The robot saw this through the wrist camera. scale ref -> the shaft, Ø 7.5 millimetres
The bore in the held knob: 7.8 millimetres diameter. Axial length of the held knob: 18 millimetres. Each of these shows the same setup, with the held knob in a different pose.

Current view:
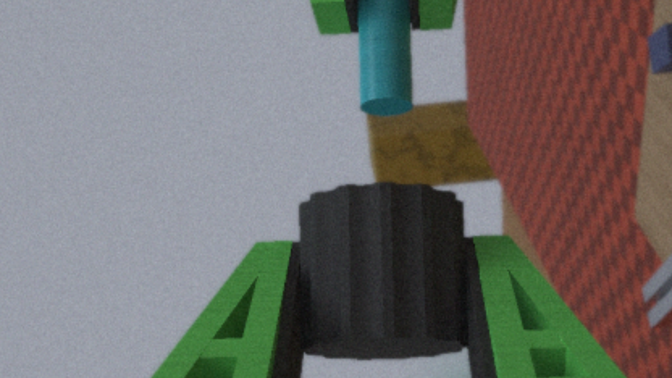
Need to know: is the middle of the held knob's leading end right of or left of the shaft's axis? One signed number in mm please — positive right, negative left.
-1.0
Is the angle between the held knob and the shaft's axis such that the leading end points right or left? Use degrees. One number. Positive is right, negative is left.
0
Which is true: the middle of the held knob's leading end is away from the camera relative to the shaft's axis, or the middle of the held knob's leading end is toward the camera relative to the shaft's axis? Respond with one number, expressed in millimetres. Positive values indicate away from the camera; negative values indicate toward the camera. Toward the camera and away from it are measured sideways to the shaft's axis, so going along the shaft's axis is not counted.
-11.9
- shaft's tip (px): x=386, y=107
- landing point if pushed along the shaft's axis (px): x=378, y=75

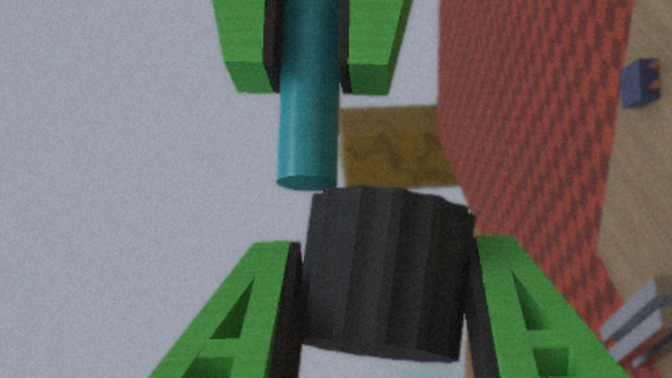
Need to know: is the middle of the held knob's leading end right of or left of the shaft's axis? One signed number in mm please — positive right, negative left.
10.9
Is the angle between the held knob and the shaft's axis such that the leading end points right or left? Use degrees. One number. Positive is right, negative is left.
6
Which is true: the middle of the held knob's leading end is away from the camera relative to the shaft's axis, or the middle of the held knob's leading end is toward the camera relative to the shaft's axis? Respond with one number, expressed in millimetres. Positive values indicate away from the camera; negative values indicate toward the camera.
2.3
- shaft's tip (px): x=306, y=183
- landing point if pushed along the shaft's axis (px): x=394, y=191

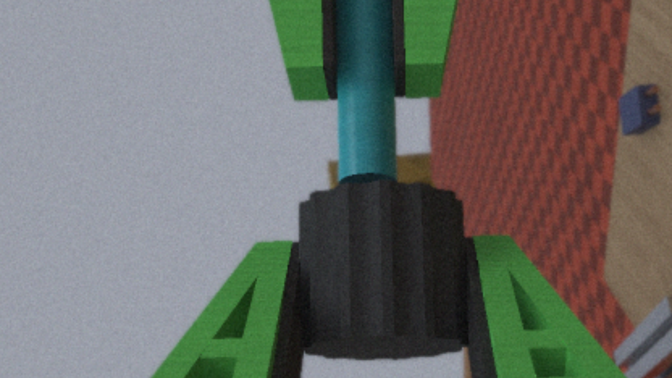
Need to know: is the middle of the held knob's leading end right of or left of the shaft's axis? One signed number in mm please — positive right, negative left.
1.6
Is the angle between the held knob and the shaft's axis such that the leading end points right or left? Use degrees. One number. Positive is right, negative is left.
0
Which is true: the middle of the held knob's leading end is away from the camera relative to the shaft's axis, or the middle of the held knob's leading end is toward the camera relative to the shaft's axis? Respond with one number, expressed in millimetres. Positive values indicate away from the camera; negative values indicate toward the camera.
-0.1
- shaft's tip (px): x=368, y=182
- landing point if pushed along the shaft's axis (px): x=380, y=182

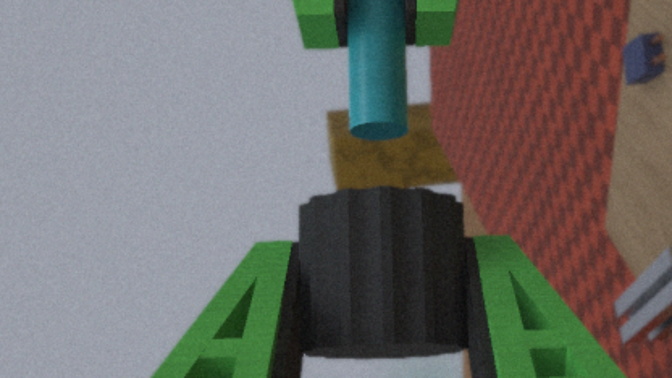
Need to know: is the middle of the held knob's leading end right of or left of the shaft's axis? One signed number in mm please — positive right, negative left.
0.0
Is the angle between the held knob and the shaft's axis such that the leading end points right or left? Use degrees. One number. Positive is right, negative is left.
0
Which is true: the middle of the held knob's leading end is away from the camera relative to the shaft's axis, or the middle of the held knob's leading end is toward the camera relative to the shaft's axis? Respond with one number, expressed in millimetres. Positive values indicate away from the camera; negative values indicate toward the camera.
0.0
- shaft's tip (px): x=379, y=131
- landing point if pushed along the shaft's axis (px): x=379, y=131
